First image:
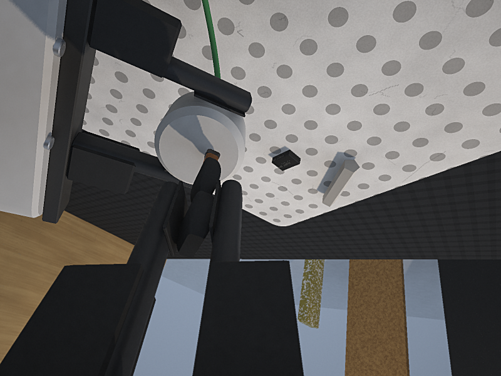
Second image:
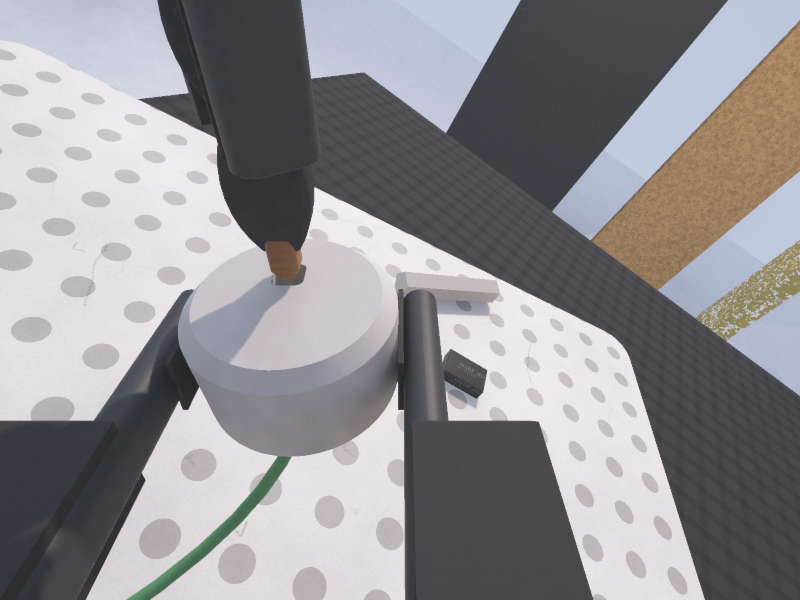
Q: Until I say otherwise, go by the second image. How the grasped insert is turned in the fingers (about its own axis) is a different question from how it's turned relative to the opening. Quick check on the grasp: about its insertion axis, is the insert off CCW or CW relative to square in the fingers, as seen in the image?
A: CW
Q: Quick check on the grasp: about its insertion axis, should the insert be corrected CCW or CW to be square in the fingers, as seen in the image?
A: CCW
